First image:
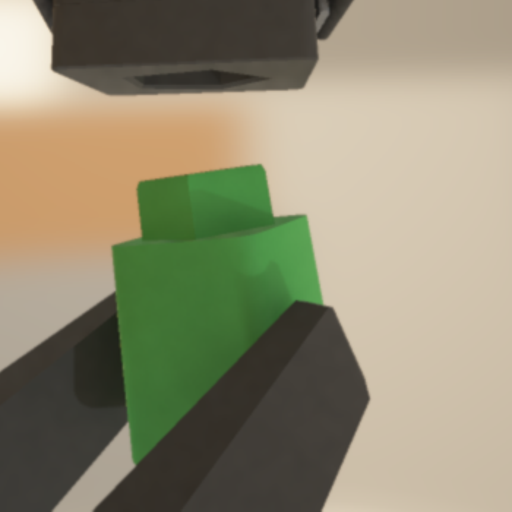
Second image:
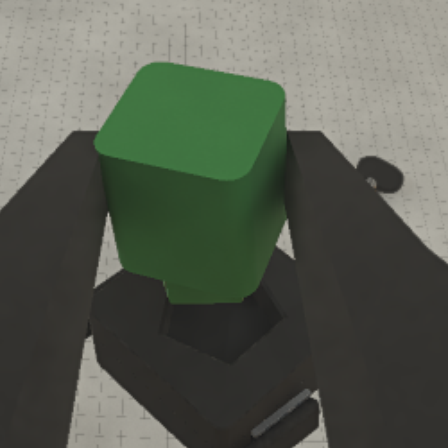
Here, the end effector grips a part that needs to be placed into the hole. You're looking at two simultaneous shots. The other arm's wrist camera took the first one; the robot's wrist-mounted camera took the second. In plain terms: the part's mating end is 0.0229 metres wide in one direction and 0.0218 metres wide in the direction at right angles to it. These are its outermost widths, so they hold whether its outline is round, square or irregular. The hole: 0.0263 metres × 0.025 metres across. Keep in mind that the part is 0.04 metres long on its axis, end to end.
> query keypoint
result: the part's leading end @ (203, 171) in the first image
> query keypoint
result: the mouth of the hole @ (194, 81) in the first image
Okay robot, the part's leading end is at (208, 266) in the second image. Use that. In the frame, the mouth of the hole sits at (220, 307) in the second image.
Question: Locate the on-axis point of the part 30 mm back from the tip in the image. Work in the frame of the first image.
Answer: (230, 362)

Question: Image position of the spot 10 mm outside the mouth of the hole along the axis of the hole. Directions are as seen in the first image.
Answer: (195, 135)

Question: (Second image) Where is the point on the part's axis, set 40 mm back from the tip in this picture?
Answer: (191, 118)

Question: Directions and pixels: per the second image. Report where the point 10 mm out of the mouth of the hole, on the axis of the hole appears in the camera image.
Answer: (220, 281)

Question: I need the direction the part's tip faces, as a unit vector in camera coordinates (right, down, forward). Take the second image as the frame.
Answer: [0.07, 0.69, 0.72]

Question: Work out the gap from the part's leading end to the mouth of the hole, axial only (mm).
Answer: 16.3 mm

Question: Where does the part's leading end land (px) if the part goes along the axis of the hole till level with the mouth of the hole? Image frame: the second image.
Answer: (207, 309)

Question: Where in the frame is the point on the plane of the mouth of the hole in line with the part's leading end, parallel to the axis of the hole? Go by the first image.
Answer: (200, 79)

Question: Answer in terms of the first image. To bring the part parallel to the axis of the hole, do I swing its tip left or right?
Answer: Right

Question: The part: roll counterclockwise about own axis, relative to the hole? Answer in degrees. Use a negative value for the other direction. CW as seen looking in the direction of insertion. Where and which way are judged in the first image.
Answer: 25

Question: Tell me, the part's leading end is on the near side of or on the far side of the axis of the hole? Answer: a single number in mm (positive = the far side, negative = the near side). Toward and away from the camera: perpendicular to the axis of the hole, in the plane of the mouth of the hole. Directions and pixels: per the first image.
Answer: -2.4

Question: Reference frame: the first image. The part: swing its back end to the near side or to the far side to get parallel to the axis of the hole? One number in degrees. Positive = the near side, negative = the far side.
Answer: 0

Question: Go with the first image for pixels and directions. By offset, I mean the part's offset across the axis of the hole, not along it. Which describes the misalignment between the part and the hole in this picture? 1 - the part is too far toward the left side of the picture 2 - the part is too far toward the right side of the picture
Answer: 2

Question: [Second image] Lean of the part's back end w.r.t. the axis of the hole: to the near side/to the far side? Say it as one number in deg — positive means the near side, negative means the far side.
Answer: -5

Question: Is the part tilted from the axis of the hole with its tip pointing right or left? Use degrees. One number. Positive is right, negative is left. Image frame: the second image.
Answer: 5

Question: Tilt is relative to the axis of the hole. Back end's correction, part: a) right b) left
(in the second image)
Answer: a
